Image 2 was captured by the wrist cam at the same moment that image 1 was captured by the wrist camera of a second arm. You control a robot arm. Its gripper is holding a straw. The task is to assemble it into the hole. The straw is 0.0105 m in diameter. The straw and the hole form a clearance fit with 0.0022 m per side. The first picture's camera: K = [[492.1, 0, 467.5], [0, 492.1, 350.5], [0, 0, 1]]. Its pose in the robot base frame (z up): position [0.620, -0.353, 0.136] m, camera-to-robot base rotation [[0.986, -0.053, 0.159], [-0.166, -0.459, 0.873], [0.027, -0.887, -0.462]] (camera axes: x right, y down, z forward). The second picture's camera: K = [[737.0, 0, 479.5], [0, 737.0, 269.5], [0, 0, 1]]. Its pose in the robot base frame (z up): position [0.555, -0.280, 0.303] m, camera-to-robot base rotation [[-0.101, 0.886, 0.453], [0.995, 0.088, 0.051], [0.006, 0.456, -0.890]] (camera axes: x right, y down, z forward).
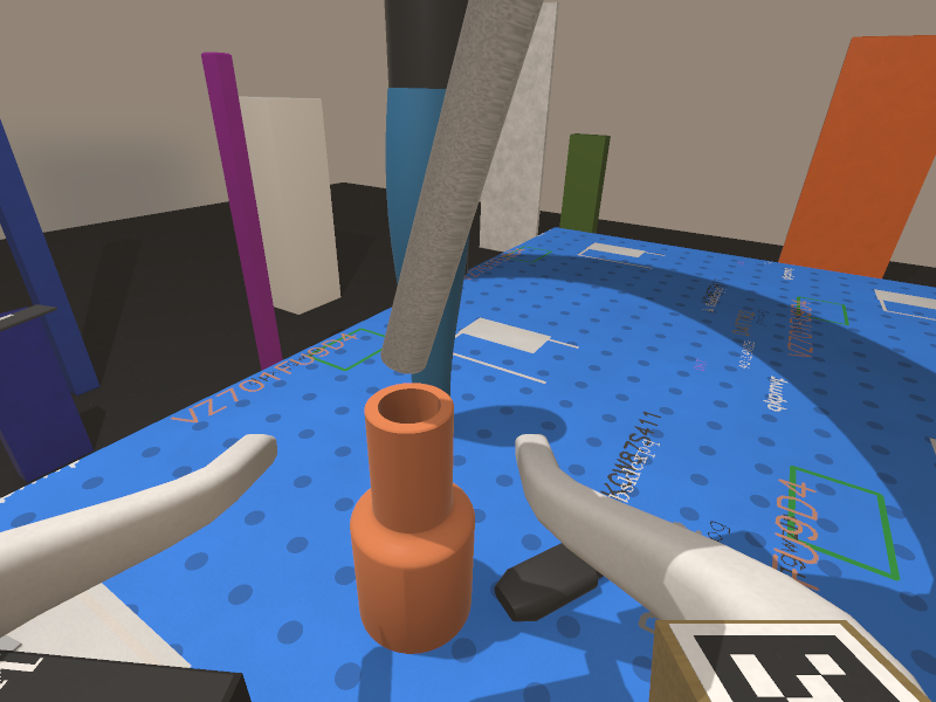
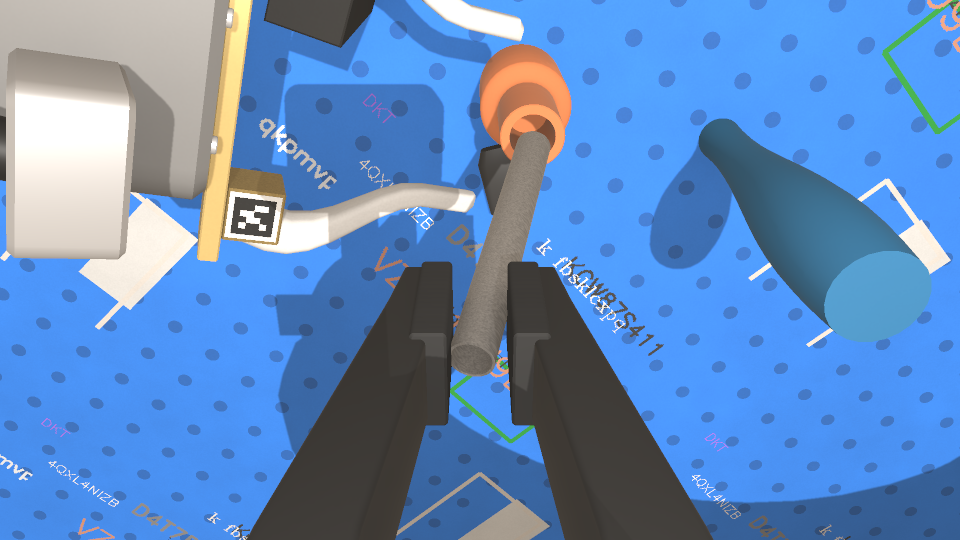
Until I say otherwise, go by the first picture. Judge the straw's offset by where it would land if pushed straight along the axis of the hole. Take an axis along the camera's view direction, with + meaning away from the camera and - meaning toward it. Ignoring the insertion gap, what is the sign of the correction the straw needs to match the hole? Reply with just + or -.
+

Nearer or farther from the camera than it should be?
nearer

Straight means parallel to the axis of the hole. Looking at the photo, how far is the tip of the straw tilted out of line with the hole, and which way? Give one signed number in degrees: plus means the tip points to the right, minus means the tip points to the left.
-14°

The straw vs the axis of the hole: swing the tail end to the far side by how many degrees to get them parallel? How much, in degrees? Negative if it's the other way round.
10

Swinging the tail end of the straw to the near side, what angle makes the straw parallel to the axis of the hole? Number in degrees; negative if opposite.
-10
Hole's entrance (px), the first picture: [409, 405]
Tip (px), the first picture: [403, 358]
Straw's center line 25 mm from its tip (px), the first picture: [431, 260]
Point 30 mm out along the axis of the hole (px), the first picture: [405, 285]
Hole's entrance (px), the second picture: [532, 137]
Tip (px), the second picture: [533, 146]
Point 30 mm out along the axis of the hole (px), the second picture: [539, 167]
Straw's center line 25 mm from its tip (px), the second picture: [520, 191]
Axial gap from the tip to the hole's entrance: 13.1 mm
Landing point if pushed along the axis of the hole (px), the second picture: [530, 133]
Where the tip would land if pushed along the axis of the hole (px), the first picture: [405, 407]
